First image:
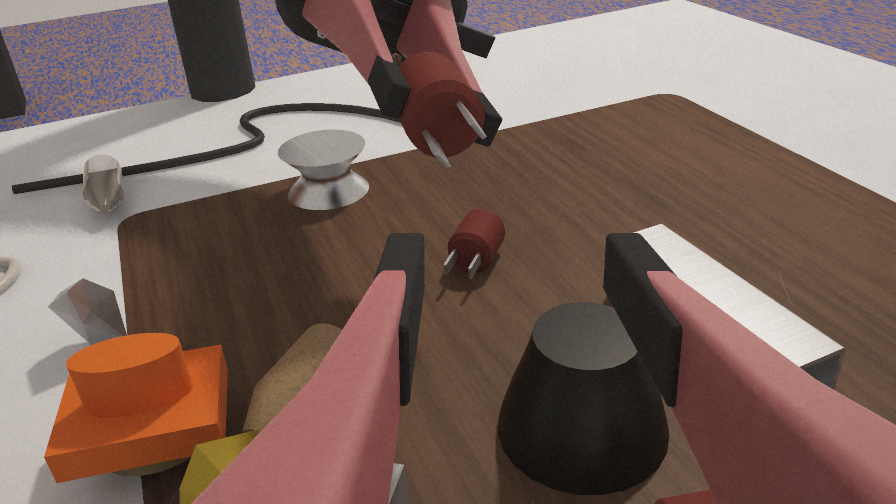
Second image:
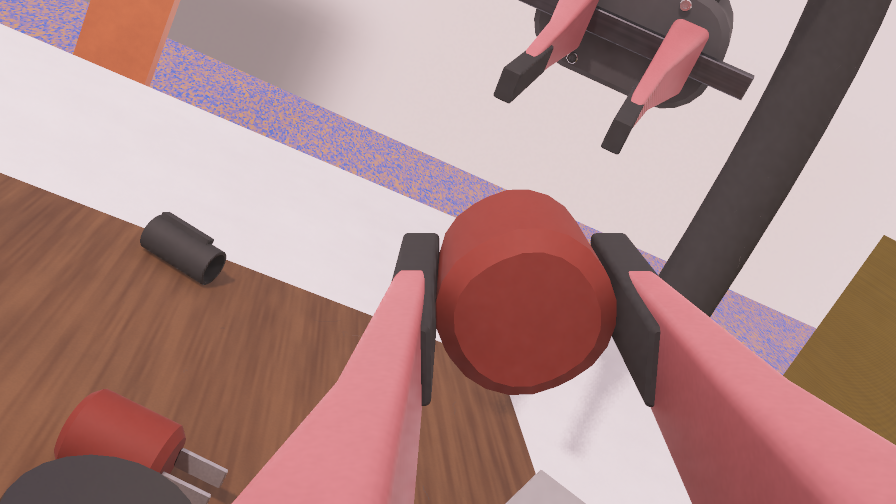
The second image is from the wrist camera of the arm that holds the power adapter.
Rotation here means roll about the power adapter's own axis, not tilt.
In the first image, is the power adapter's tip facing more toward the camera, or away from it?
toward

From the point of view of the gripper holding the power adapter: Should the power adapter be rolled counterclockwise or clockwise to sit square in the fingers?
clockwise

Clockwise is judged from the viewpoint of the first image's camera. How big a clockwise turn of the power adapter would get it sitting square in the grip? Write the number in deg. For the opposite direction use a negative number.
-29

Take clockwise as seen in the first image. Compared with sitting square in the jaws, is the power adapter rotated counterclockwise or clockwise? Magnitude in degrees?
29° clockwise

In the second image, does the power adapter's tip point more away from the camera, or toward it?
away
